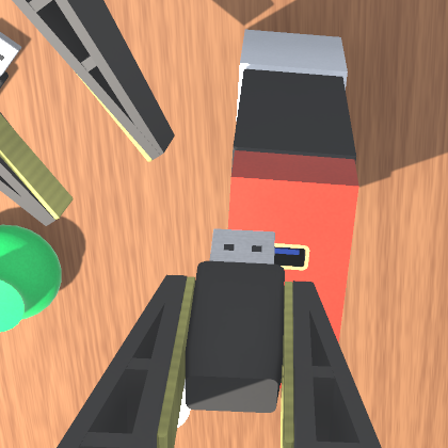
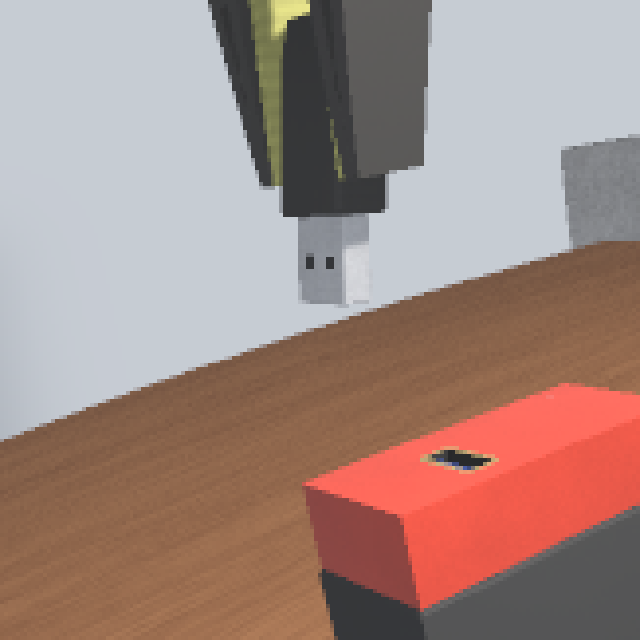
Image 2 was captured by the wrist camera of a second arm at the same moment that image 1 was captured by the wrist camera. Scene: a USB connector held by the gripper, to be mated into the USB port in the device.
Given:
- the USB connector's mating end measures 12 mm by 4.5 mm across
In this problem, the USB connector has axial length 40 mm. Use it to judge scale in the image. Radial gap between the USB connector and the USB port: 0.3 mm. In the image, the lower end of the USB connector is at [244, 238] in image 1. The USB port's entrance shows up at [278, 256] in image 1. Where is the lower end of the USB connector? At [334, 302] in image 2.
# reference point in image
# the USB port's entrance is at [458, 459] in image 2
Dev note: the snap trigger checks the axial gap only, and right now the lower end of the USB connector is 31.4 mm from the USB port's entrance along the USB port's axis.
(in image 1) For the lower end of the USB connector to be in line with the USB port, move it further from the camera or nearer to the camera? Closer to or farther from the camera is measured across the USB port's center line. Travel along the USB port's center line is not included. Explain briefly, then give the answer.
Image 1: leading end at [244, 238], USB port at [278, 256]
Image 2: leading end at [334, 302], USB port at [458, 459]
Let g be the gap along the axis, d the offset away from image 1's camera, and s the offset to the right in image 1
s ≈ -7.6 mm
In image 1 it looks -3.3 mm out along the axis: 0.51 g + 0.86 d + 0.03 s = -3.3
In image 2 it looks 24.1 mm out along the axis: 0.95 g + 0.18 d + 0.24 s = 24.1
Solving: g = 31.5 mm, d = -22.3 mm
So: Further

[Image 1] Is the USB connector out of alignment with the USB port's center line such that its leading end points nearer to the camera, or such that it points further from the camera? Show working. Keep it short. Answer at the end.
If it were straight, the USB connector would be seen about 30° from end-on
It's seen about 39° from end-on
Its rear end leans 39 - 30 = 9° further from the camera, so its leading end points nearer to the camera
So: Nearer

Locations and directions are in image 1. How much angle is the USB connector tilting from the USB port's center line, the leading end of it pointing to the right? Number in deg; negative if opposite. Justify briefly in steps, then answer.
Leading end at [244, 238]
30 mm back along its center line: [235, 350]
If it were straight, that would be at [236, 328]
The difference has a component of 0.3 px to the left
At about 6.01 px/mm, that's 0.3 / 6.01 = 0.0 mm
Its rear end leans asin(0.0 / 30) = 0° that way
So: 0

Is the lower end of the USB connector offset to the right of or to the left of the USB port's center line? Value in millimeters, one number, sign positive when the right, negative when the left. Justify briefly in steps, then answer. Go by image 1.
Leading end at [244, 238], USB port at [278, 256]
Gap along the axis ≈ 31.4 mm
Pushed straight in, it lands at [250, 170]
Its miss has a component of 32.7 px to the left
Scale that way ≈ 4.29 px/mm
Offset = 32.7 / 4.29 = 7.6 mm
So: -7.6

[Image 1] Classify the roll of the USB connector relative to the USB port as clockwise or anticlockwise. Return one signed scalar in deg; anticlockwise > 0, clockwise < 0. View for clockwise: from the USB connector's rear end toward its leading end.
1

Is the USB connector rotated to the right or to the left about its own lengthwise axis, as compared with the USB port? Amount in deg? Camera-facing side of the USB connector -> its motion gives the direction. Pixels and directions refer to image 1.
1 degree left
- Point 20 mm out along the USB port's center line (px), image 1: [278, 303]
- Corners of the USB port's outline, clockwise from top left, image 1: [253, 245], [306, 248], [304, 267], [251, 263]
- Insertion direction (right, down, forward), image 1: [-0.01, -0.42, 0.91]
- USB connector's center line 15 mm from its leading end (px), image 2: [332, 193]
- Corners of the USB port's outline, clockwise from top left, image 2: [423, 458], [447, 449], [494, 460], [469, 470]
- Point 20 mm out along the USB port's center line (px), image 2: [438, 338]
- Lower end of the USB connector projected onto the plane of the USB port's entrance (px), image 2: [374, 515]
